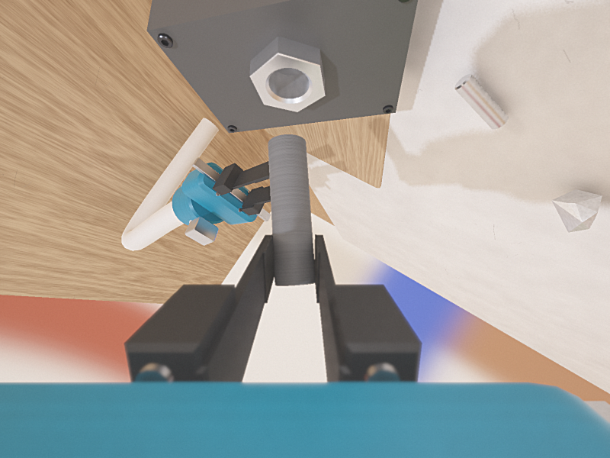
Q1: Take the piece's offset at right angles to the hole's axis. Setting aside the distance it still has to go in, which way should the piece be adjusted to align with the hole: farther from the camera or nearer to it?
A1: Nearer
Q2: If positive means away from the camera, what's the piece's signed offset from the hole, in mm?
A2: +7.2 mm
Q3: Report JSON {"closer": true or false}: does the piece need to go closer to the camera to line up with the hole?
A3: {"closer": true}
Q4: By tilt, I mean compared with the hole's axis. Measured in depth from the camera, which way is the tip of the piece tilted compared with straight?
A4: Toward the camera
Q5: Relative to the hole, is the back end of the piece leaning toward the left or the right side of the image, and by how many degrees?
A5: Toward the right side, 4 degrees
